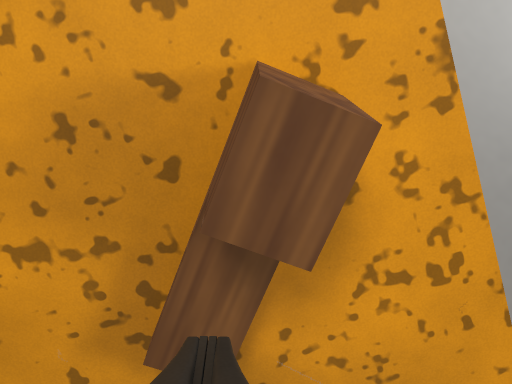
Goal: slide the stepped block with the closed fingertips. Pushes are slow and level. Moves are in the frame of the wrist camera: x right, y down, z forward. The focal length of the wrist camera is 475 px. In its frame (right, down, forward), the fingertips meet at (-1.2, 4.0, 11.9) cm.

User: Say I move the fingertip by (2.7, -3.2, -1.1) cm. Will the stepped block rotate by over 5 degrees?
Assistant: Yes.

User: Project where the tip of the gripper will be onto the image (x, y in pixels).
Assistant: (322, 227)
